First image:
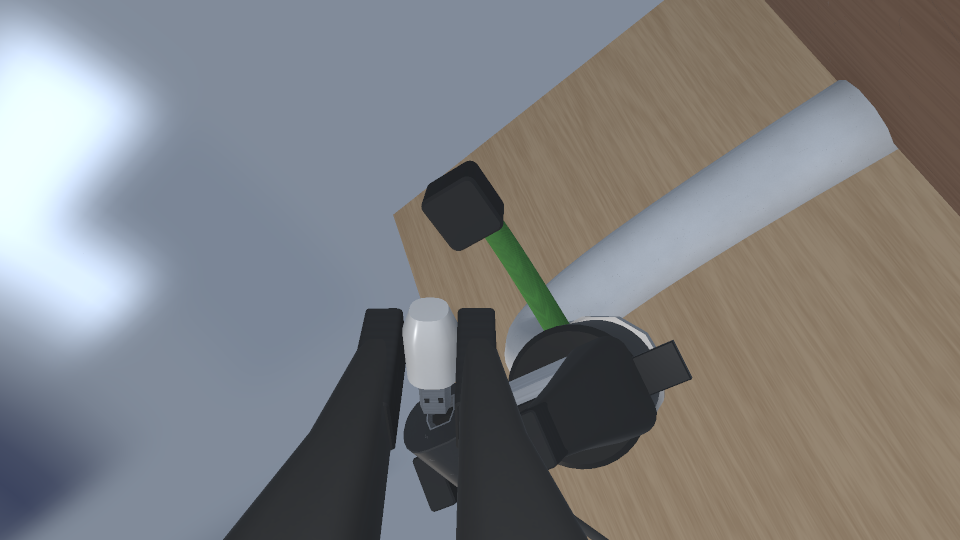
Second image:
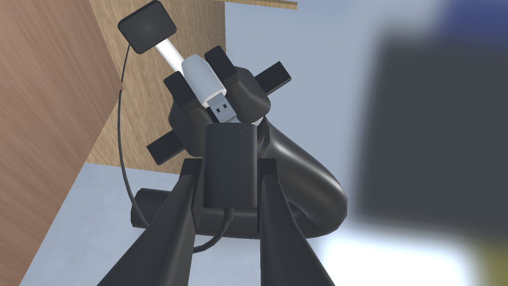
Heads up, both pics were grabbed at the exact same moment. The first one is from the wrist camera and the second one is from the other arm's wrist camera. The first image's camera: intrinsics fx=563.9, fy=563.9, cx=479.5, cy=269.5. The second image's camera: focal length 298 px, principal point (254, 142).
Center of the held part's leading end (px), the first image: (435, 403)
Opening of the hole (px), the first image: (440, 412)
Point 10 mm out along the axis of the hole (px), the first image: (417, 392)
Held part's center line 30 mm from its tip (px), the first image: (429, 320)
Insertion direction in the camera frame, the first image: [0.55, 0.64, 0.53]
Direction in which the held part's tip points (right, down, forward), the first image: [0.00, 0.78, 0.62]
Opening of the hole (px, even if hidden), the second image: (229, 126)
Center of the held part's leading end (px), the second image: (229, 120)
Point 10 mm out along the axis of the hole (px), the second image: (229, 104)
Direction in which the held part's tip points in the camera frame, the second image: [0.55, 0.83, -0.10]
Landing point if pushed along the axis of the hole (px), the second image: (229, 125)
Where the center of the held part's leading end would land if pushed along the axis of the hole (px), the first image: (440, 407)

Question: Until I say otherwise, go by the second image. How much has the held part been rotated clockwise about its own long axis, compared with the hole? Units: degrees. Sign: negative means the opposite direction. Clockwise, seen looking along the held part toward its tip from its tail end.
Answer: 1

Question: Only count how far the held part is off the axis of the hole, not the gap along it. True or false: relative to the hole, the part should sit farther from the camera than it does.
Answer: True

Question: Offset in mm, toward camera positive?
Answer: 1.7 mm

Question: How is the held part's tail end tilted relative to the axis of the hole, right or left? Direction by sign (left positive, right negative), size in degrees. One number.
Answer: 33

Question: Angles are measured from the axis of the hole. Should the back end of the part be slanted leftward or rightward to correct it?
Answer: It should be slanted rightward.

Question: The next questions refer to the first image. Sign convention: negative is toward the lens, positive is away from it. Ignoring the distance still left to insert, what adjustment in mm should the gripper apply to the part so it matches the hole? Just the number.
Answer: -1.3

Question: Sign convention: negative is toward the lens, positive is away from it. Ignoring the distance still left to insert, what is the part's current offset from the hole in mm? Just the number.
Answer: 1.3
